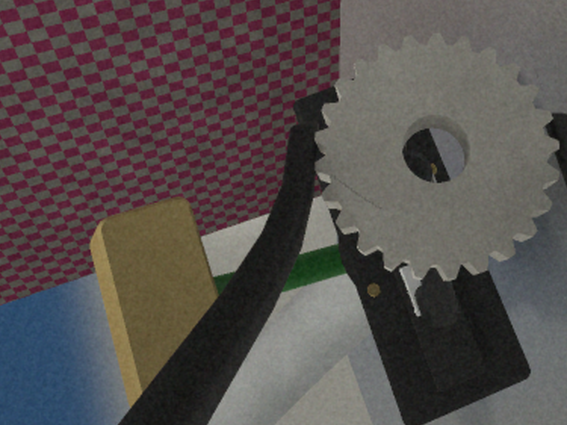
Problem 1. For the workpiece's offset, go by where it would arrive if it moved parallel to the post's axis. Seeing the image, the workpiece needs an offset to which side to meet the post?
The left
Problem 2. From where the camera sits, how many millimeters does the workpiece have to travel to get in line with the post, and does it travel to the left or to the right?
4.2 mm, to the left
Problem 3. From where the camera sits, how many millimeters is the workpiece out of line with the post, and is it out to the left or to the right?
4.2 mm, to the right
